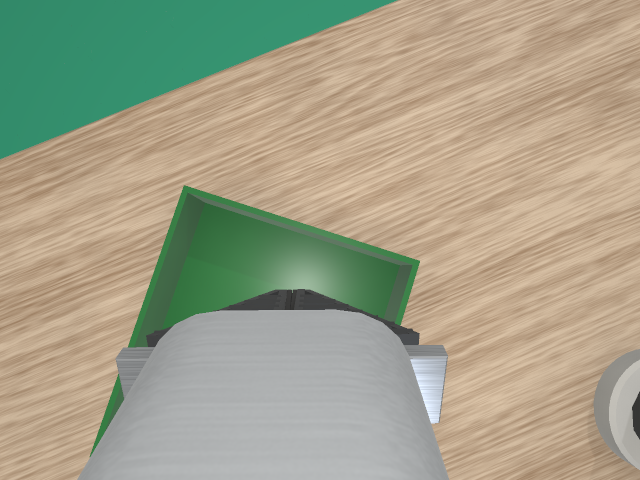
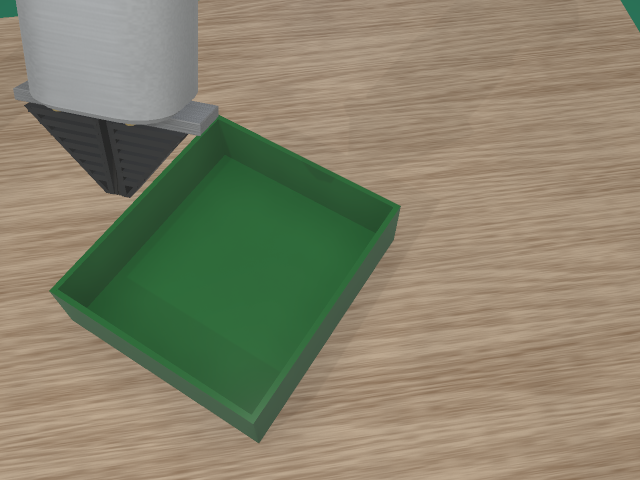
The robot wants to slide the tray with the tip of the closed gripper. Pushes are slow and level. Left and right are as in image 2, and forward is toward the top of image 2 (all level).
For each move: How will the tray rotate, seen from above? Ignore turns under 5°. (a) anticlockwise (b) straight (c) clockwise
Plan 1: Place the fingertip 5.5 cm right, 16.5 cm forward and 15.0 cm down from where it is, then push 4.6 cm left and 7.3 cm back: a
